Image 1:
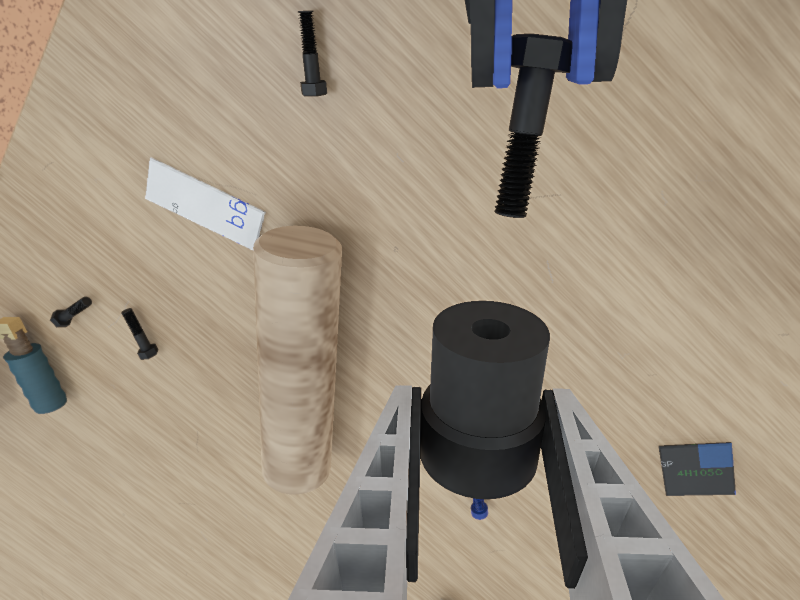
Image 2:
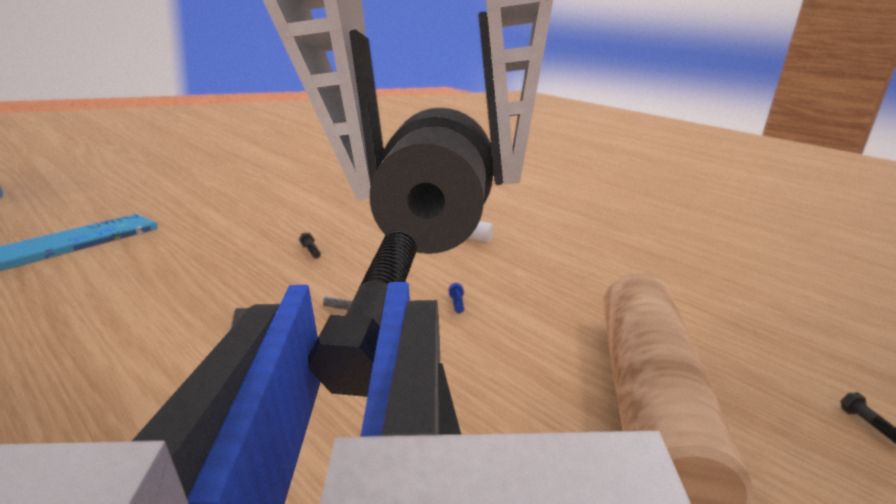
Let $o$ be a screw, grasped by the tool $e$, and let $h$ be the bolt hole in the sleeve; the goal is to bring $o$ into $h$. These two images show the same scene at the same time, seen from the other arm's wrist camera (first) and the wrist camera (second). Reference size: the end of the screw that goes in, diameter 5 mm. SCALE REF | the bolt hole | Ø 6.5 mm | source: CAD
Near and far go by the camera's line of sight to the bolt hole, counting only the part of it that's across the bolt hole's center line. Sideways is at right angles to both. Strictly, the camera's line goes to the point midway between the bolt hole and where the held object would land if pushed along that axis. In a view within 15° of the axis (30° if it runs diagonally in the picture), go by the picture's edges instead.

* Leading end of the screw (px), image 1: (510, 214)
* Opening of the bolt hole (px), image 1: (490, 328)
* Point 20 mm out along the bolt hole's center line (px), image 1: (502, 216)
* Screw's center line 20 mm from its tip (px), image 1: (537, 71)
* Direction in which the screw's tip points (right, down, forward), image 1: [-0.12, 0.93, 0.35]
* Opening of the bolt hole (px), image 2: (426, 201)
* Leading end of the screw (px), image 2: (400, 244)
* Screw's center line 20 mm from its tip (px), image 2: (356, 343)
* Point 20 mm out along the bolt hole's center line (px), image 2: (409, 246)
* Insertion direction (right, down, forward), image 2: [0.08, -0.39, 0.92]
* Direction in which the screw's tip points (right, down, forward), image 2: [0.16, -0.53, 0.83]
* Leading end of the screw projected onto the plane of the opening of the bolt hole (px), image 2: (419, 198)
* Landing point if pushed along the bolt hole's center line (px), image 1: (497, 330)

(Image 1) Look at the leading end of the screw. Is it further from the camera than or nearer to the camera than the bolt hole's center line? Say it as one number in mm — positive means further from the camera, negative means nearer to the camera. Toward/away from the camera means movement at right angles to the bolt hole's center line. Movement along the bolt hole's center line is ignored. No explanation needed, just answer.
-0.4

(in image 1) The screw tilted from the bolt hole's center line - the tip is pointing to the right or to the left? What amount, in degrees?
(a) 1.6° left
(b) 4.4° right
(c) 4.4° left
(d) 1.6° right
c

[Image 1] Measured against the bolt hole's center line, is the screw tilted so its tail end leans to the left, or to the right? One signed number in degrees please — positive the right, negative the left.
4.4

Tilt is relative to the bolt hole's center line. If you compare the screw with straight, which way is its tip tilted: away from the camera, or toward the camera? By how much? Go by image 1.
Toward the camera, 9.5 degrees

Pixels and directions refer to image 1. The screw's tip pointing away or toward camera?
toward

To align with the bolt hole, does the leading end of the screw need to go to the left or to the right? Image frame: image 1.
Left

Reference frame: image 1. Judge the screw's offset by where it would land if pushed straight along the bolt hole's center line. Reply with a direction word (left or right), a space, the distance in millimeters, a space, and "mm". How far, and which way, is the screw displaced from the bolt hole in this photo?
right 1.1 mm

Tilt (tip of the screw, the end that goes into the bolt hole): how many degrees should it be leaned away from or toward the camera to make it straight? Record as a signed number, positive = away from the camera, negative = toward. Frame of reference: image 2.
10.5°

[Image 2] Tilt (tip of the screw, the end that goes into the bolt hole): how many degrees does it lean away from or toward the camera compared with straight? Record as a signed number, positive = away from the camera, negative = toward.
-10.5°
